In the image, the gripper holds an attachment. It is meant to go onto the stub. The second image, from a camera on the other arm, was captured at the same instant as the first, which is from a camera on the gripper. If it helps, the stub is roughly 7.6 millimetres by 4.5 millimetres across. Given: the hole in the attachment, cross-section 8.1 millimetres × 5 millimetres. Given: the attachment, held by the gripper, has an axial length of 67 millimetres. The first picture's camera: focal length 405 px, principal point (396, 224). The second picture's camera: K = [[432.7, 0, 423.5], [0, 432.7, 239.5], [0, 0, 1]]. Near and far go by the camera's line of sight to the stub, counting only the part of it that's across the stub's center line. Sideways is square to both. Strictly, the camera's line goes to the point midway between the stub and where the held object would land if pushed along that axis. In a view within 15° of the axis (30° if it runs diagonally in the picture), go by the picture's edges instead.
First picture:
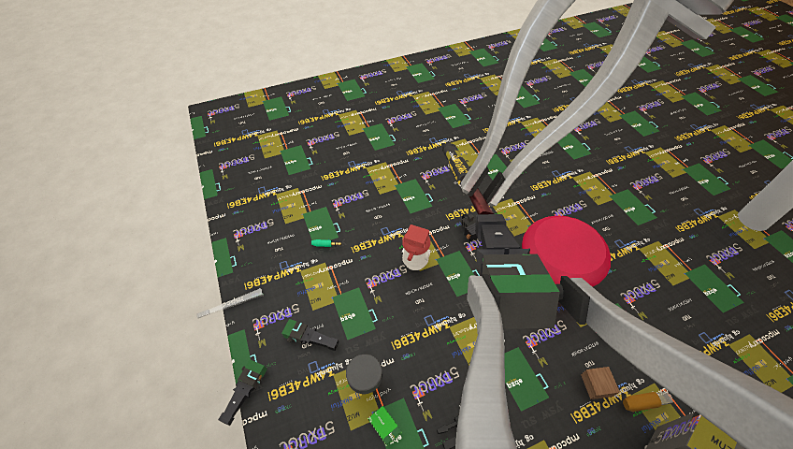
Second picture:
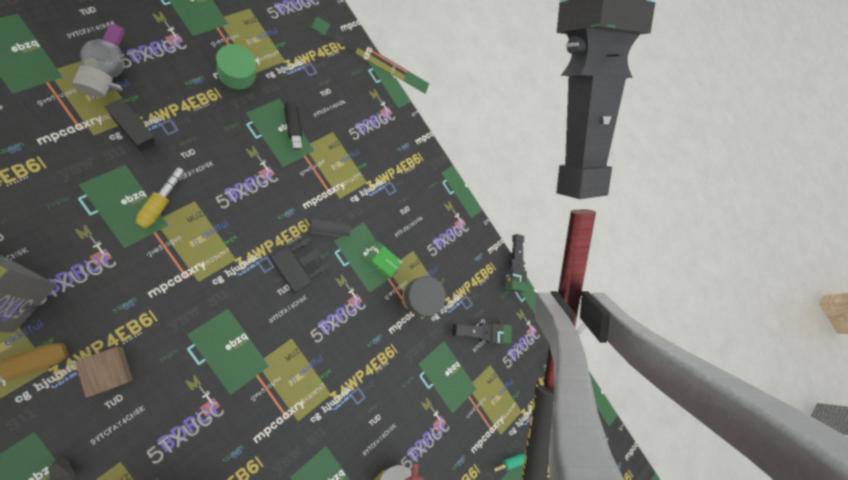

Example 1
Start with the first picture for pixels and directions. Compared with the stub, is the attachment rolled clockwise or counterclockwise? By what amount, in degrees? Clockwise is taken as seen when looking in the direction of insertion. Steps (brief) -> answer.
Across its leading end, its midline runs from (475, 223) to (502, 222)
Matched to the stub, that would run from (476, 220) to (501, 226)
So it's rolled about 16° counterclockwise
Answer: 16° counterclockwise
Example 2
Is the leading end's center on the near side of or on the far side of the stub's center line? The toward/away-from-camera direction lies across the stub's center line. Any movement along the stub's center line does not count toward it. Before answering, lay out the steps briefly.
The first picture: leading end at (488, 223), stub at (487, 216)
The second picture: leading end at (581, 194), stub at (583, 211)
Let g be the gap along the axis, d the offset away from the first picture's camera, and s the offset to the right in the first picture
s ≈ -0.9 mm
In the first picture it looks 3.1 mm out along the axis: 0.39 g + 0.92 d + 0.01 s = 3.1
In the second picture it looks 4.8 mm out along the axis: 0.96 g + 0.05 d - 0.27 s = 4.8
Solving: g = 4.7 mm, d = 1.4 mm
Answer: Far side
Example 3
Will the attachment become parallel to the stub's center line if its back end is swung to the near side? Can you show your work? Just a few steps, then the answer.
If it were straight, the attachment would be seen about 24° from end-on
It's seen about 26° from end-on
Its back end leans 26 - 24 = 2° to the far side, so its leading end points to the near side
Answer: Yes
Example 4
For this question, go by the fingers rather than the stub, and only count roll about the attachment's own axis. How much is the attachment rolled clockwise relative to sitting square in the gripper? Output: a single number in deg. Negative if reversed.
-4
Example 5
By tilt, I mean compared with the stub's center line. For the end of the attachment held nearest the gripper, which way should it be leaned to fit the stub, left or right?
right
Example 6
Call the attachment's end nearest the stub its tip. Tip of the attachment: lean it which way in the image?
Left
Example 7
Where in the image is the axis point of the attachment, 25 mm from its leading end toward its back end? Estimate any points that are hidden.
(499, 248)
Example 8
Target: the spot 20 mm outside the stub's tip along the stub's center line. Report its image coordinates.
(496, 232)
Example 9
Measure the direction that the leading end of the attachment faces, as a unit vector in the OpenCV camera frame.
[0.03, -0.41, 0.91]
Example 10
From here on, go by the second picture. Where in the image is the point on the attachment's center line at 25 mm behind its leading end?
(593, 104)
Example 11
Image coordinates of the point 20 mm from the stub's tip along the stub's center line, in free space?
(595, 141)
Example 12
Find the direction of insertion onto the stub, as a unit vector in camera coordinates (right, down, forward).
[-0.03, 0.93, 0.36]
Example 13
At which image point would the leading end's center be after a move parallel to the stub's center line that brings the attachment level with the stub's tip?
(579, 210)
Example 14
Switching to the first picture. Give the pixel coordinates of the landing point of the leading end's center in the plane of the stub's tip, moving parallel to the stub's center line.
(486, 219)
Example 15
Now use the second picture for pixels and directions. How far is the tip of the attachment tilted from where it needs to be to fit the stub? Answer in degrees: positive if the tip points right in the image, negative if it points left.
+2°
